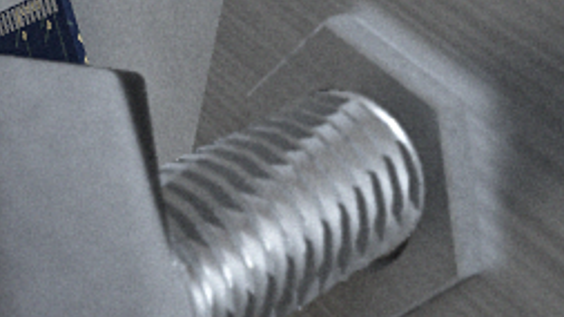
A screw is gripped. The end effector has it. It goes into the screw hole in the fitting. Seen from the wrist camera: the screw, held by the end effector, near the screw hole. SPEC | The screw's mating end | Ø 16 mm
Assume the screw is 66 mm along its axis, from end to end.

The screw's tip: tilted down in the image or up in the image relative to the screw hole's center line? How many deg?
Up, 7°
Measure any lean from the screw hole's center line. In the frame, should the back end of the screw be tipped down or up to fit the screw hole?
up
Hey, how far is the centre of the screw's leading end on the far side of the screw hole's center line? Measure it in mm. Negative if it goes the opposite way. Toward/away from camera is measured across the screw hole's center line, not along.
-4.7
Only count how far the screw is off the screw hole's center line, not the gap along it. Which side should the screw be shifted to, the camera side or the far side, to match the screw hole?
The far side, 4.7 mm.
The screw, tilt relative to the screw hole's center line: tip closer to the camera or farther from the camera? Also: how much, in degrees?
Farther, 11°
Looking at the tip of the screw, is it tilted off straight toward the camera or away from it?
Away
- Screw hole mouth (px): (345, 180)
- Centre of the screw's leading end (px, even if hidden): (350, 172)
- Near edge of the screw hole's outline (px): (406, 159)
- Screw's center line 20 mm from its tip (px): (208, 250)
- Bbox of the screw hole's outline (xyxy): [283, 88, 415, 271]
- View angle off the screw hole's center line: 51°
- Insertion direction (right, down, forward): [0.86, -0.26, 0.45]
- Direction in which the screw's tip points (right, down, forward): [0.72, -0.32, 0.62]
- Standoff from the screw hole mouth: 3.0 mm
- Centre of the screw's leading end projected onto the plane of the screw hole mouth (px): (375, 163)
